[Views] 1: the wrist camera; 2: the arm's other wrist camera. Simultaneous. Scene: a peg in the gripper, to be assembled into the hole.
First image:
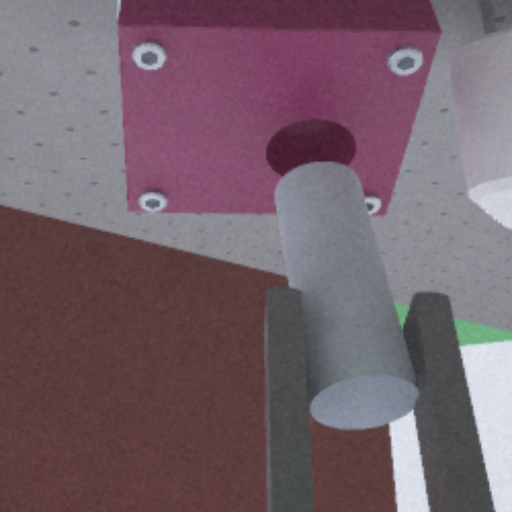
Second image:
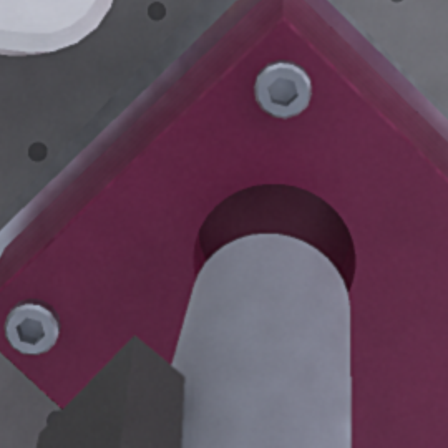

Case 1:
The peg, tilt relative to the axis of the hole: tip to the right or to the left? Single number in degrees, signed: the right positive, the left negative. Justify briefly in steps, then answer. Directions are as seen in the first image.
Tip at [317, 191]
30 mm back along its center line: [348, 332]
If it were straight, that would be at [339, 335]
The difference has a component of 10.1 px to the right
At about 6.36 px/mm, that's 10.1 / 6.36 = 1.6 mm
Its tail end leans asin(1.6 / 30) = 3° that way, so its tip points to the left
Answer: -3
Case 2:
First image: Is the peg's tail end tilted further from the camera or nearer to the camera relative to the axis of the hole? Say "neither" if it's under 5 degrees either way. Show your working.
Tip at [317, 191]
30 mm back along its center line: [348, 332]
If it were straight, that would be at [339, 335]
The difference has a component of 1.2 px nearer to the camera
At about 3.3 px/mm, that's 1.2 / 3.3 = 0.4 mm
Its tail end leans asin(0.4 / 30) = 1° that way, so its tip points further from the camera
Answer: neither
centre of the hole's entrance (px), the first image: [310, 151]
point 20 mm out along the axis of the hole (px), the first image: [322, 232]
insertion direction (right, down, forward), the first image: [0.00, -0.68, 0.74]
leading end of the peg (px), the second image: [270, 309]
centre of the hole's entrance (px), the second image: [274, 261]
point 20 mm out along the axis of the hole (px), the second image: [273, 349]
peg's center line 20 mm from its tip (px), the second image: [256, 410]
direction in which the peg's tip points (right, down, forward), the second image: [0.10, -0.16, 0.98]
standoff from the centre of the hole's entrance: 10.9 mm
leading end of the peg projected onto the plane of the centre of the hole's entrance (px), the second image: [270, 264]
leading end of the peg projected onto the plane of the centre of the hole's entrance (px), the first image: [311, 149]
